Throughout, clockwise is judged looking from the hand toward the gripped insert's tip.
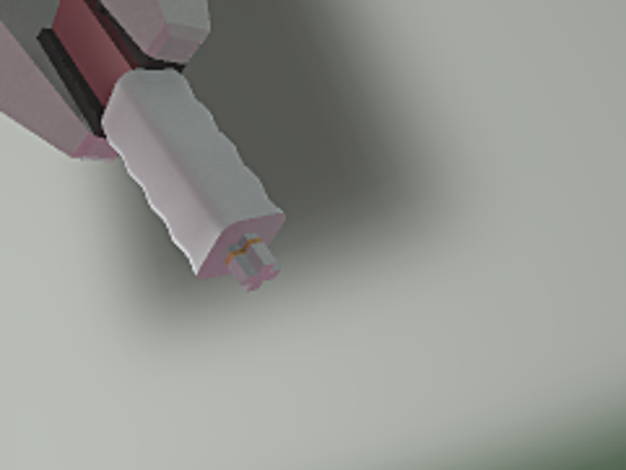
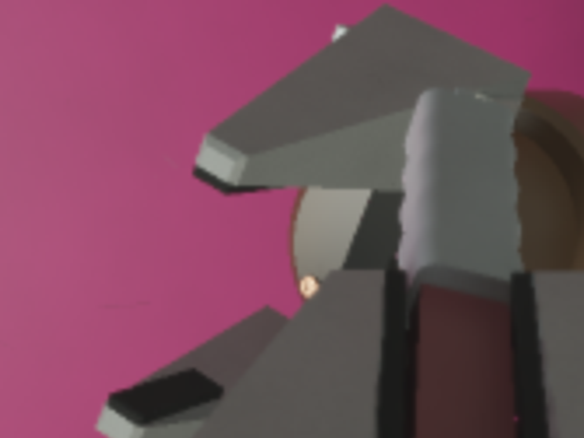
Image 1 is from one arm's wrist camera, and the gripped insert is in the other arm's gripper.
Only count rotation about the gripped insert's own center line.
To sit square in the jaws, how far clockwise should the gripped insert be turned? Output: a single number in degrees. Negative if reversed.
-16
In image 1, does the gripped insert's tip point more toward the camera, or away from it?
toward
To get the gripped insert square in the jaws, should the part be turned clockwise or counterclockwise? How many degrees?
16° counterclockwise
